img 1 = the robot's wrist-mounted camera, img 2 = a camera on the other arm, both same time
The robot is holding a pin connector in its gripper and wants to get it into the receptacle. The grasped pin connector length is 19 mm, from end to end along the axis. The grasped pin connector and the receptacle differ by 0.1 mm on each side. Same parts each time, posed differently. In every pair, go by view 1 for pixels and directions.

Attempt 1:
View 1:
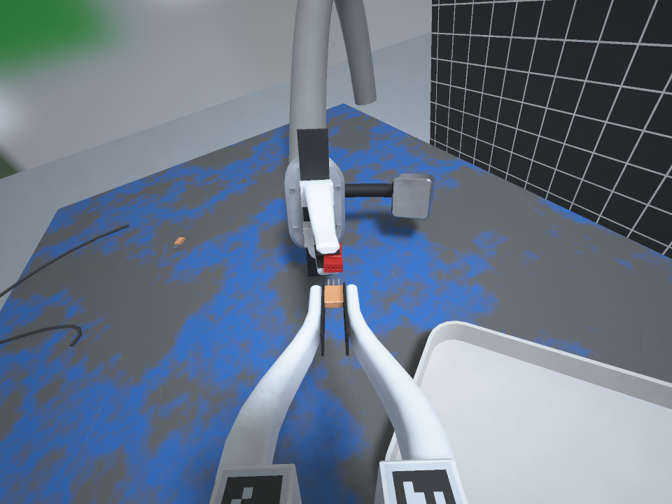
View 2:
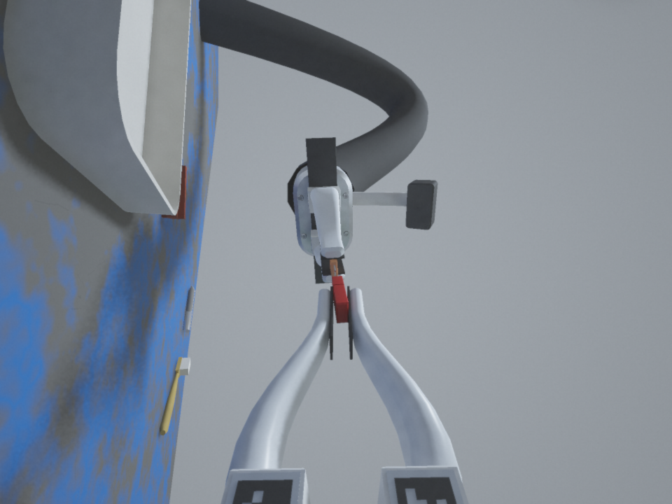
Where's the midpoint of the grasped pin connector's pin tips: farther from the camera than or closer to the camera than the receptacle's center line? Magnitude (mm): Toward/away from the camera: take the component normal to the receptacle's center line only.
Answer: 0.0 mm
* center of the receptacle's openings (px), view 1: (333, 268)
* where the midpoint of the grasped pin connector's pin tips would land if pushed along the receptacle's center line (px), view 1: (333, 268)
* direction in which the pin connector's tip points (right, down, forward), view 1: [-0.03, -0.52, 0.86]

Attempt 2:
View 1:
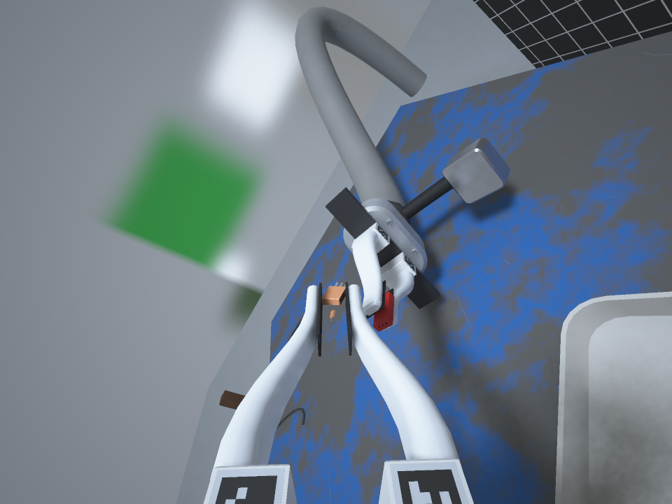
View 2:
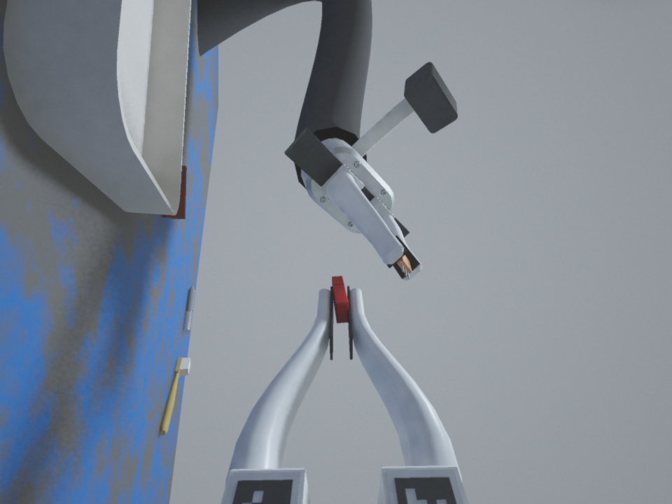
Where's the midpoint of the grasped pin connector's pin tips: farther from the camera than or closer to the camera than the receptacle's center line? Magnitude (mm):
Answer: closer, 24.4 mm
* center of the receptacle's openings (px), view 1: (382, 325)
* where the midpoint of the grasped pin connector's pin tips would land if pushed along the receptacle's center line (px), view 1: (342, 281)
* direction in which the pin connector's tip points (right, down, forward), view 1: [0.28, -0.36, 0.89]
